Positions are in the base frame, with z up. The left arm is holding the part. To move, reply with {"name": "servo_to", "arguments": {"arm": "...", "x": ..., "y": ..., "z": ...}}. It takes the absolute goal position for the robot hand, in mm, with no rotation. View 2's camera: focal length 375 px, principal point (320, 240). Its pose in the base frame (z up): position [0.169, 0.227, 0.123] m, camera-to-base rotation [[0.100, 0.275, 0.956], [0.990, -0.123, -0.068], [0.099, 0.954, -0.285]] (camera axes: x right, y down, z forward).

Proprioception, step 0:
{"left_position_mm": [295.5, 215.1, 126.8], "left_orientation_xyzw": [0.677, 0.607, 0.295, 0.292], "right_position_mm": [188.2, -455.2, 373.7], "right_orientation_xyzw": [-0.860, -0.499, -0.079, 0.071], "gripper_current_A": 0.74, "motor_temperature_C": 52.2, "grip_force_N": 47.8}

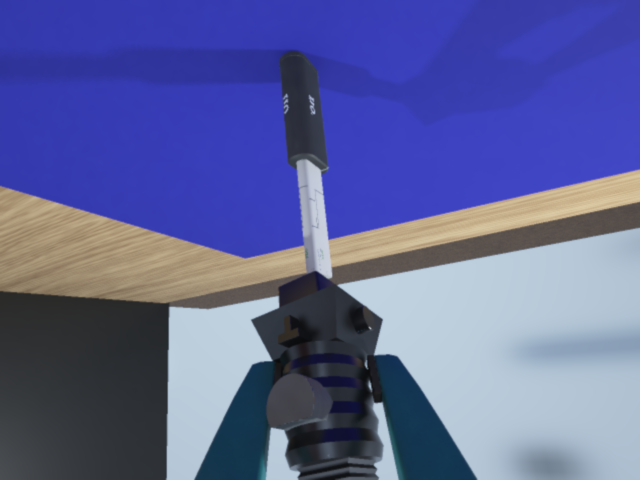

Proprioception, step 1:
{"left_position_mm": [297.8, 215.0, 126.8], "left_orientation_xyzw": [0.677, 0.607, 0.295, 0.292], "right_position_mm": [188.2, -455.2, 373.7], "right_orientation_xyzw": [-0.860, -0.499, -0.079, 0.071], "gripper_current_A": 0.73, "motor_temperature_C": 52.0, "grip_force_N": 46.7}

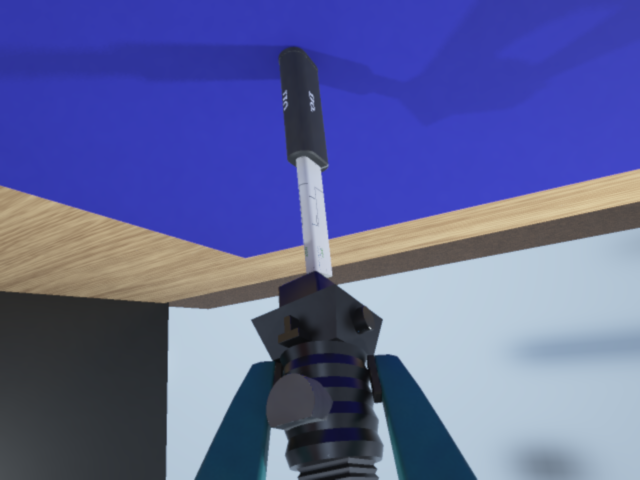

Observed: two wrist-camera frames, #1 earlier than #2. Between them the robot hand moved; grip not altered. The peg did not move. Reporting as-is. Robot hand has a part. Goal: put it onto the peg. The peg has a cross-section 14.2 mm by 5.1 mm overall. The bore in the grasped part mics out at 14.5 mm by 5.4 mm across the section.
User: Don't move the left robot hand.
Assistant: {"name": "servo_to", "arguments": {"arm": "left", "x": 297.8, "y": 215.0, "z": 126.8}}
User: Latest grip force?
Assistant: 46.7 N
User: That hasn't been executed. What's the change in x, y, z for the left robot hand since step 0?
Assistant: [2.3, -0.1, 0.0]
